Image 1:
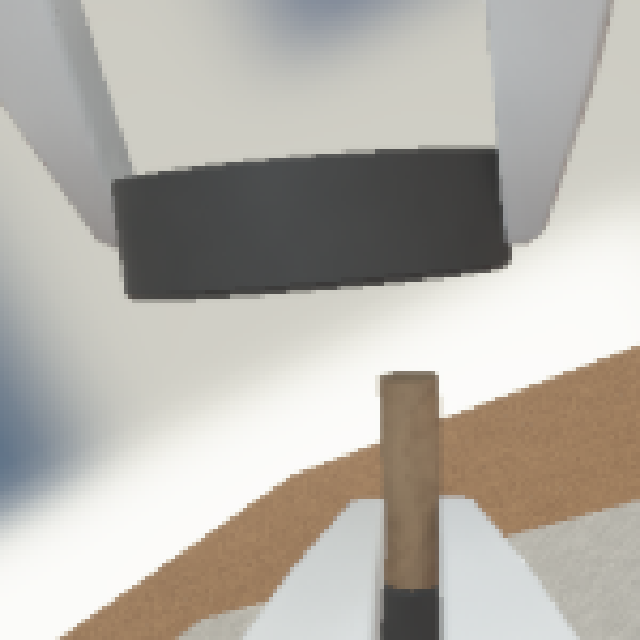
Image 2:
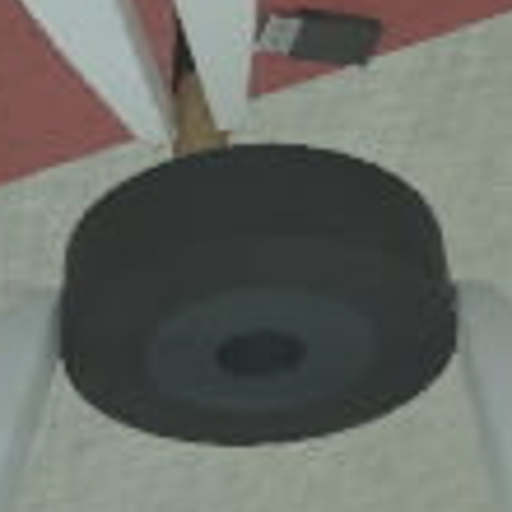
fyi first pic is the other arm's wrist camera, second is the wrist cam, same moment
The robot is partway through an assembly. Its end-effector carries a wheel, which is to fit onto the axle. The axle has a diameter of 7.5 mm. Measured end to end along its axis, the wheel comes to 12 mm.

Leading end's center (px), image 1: (320, 282)
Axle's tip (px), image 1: (409, 376)
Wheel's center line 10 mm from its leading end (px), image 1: (311, 190)
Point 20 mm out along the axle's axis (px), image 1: (404, 205)
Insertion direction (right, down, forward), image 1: [0.03, 0.96, 0.26]
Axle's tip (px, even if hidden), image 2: (197, 234)
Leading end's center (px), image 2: (253, 262)
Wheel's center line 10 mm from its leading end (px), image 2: (259, 337)
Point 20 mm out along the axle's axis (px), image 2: (191, 366)
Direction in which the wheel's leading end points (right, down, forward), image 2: [-0.05, -0.82, 0.57]
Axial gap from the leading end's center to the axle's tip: 12.2 mm
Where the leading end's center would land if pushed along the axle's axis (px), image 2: (253, 183)
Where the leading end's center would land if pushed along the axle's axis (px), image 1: (325, 390)
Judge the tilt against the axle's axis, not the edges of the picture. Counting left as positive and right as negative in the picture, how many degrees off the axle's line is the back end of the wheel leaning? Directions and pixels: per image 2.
-4°
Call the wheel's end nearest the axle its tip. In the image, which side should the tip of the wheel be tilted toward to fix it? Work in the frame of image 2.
Right
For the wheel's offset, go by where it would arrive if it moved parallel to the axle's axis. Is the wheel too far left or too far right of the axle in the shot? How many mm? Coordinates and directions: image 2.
Right, 6.8 mm
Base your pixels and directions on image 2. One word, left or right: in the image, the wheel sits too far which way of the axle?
right
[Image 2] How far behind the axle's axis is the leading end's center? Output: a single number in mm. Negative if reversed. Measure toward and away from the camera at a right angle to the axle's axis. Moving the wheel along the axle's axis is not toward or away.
-9.9
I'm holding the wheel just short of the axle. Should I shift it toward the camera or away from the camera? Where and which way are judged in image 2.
I should shift it away from the camera.
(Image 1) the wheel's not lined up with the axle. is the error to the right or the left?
to the left
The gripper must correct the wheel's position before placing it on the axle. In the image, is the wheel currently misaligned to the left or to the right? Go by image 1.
To the left
